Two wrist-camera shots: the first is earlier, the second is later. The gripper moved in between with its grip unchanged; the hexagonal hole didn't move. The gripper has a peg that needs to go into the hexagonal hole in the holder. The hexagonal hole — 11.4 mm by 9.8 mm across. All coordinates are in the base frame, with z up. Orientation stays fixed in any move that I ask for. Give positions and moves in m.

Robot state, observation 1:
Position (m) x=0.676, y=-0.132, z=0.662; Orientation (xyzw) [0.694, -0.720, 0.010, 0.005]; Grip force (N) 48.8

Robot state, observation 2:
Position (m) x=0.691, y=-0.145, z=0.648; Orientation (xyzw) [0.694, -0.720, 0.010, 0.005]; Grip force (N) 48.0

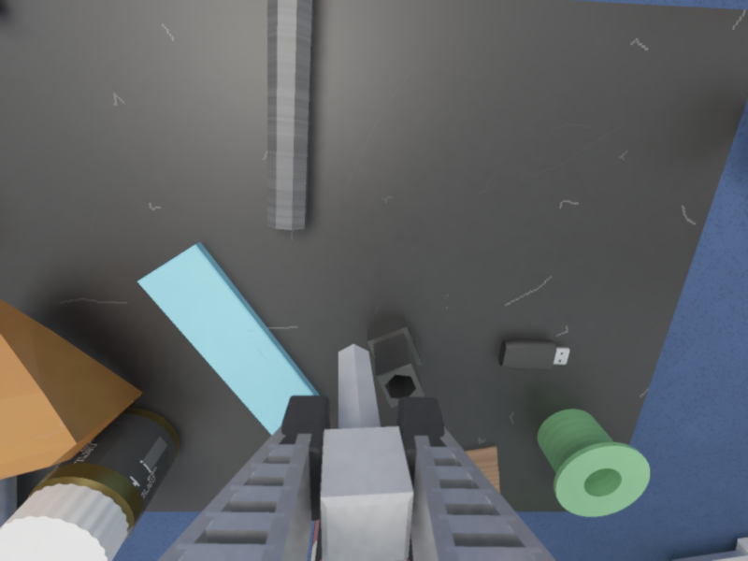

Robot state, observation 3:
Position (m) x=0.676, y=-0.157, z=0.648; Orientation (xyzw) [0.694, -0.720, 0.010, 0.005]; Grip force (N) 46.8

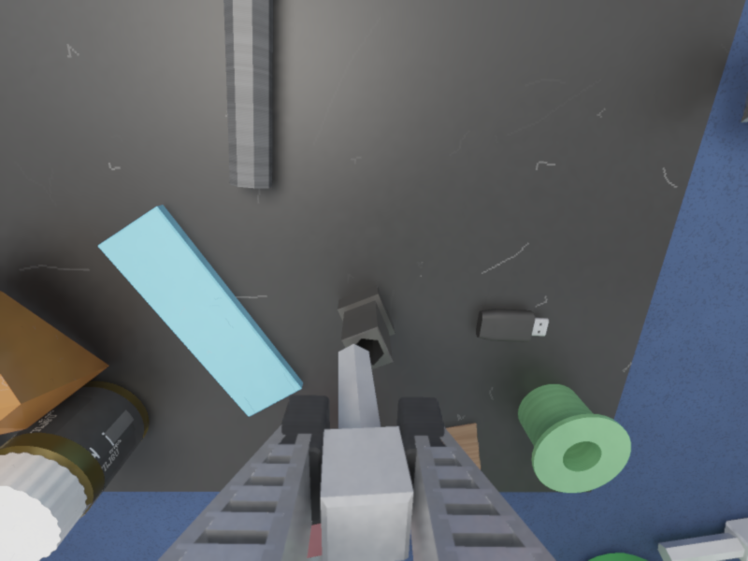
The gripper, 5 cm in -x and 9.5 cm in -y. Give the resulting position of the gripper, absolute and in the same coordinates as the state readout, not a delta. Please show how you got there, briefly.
Now at x=0.676, y=-0.157, z=0.648
Move by x=-0.050, y=-0.095, z=0.000
x: 0.676 - 0.050 = 0.626
y: -0.157 - 0.095 = -0.252
z: 0.648 + 0.000 = 0.648
Final answer: x=0.626, y=-0.252, z=0.648
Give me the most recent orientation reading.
[0.694, -0.720, 0.010, 0.005]
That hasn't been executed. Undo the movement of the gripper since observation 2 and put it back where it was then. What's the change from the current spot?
x=0.015, y=0.012, z=0.000
